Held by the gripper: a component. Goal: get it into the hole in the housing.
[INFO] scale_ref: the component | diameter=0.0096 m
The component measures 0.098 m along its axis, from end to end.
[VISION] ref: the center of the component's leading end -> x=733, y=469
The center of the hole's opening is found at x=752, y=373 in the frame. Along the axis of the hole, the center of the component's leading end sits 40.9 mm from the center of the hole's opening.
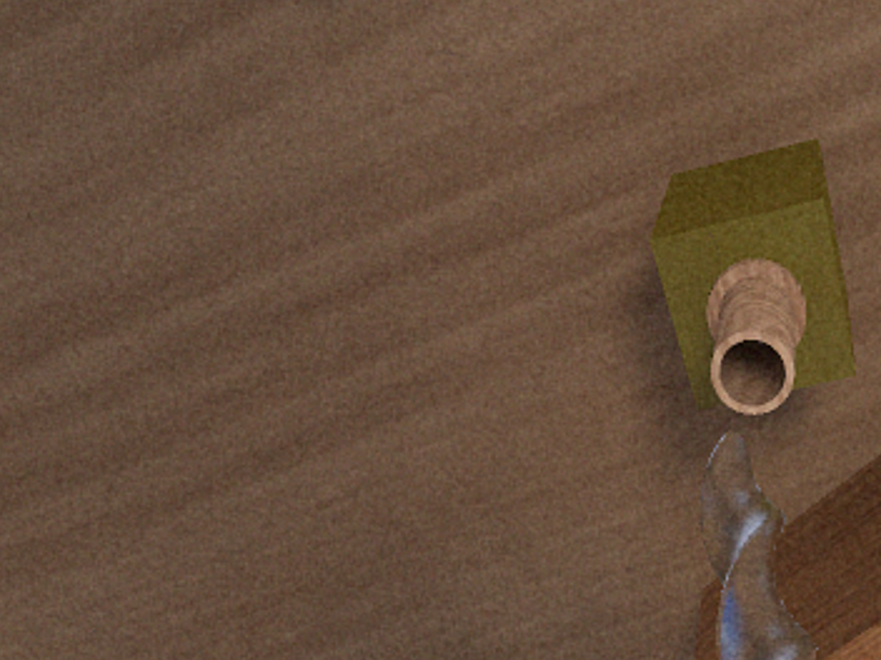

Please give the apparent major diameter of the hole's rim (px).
67 px

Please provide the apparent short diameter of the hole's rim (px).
65 px

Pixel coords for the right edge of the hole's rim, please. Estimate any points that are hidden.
x=785, y=377

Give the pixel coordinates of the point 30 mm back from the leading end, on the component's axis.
x=760, y=613

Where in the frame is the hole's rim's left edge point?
x=719, y=369

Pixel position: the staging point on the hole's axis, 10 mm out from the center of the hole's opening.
x=750, y=400

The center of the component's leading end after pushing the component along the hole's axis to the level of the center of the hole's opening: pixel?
x=744, y=346

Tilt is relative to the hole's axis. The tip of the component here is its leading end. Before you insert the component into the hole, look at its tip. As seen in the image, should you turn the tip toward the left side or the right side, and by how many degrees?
The right side, 8 degrees

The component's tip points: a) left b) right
a

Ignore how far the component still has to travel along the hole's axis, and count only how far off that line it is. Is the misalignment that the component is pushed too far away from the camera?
No

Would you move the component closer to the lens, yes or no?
No

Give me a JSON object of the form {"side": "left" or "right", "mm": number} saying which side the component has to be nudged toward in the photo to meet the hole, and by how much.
{"side": "right", "mm": 1.4}

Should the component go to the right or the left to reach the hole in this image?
The right

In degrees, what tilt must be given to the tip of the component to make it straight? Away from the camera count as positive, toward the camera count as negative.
+2°
